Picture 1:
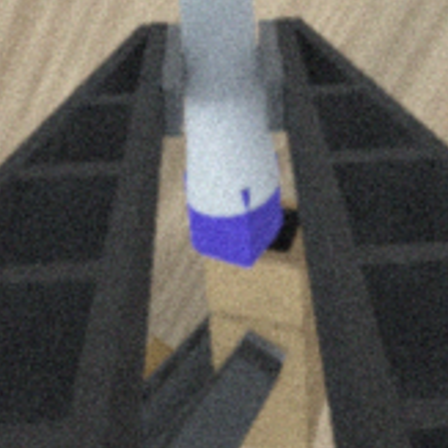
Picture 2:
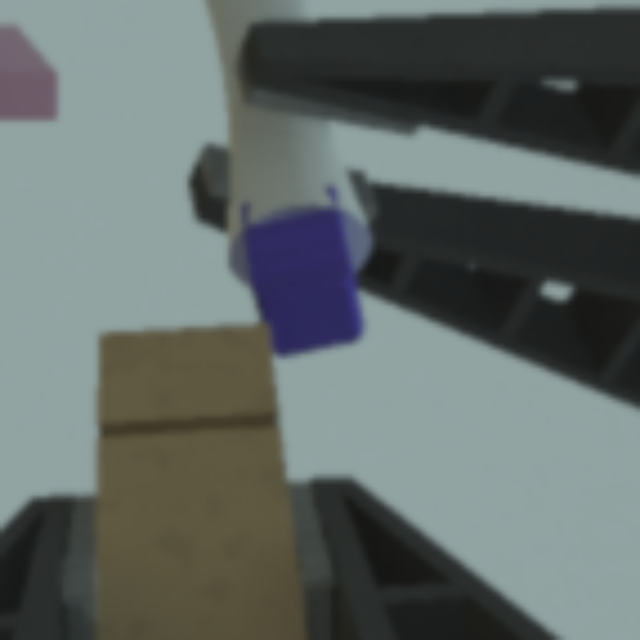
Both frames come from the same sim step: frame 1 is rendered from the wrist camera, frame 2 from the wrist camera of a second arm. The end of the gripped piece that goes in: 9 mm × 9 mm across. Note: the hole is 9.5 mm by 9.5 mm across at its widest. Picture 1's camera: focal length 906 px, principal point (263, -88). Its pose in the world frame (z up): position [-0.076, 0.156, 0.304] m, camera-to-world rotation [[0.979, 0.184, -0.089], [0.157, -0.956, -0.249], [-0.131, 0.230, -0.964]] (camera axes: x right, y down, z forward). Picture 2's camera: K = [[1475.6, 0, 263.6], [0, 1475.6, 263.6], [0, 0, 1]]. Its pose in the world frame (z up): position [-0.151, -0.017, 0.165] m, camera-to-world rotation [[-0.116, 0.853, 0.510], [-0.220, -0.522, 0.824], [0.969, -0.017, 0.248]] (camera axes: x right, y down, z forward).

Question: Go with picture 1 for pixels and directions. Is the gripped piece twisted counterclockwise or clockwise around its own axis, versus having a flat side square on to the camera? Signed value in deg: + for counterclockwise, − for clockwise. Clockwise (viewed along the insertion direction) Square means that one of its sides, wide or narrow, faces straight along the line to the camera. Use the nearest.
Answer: -32.3
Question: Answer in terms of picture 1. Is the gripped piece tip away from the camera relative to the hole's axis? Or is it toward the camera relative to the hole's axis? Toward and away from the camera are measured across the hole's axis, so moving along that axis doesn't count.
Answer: toward
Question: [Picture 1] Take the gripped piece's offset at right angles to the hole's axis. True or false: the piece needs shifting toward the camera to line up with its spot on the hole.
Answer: False
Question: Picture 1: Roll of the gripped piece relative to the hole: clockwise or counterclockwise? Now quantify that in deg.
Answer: 10.8° clockwise
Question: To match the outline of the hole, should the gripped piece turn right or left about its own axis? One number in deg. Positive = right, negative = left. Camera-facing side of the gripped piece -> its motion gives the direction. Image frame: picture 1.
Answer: 10.8
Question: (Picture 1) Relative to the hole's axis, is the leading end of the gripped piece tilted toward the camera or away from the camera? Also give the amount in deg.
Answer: 1.5° toward
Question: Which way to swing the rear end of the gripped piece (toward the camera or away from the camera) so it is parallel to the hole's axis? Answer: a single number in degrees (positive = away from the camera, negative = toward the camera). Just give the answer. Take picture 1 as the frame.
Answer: -1.5
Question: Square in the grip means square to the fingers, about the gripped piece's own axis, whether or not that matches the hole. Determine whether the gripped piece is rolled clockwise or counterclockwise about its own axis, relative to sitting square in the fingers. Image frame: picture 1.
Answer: clockwise
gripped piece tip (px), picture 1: (238, 243)
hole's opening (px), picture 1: (265, 226)
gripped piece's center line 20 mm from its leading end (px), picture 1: (226, 108)
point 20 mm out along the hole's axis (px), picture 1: (258, 105)
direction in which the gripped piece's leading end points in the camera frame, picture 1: [0.07, 0.95, 0.31]
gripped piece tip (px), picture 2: (311, 322)
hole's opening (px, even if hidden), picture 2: (186, 382)
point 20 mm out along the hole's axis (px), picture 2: (177, 226)
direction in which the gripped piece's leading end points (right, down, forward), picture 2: [0.10, 0.69, -0.72]
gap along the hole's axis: 6.1 mm
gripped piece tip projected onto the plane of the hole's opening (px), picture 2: (319, 373)
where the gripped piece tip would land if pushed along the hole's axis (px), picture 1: (241, 281)
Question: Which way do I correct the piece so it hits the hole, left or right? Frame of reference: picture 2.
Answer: left
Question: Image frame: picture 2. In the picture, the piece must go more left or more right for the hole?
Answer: More left
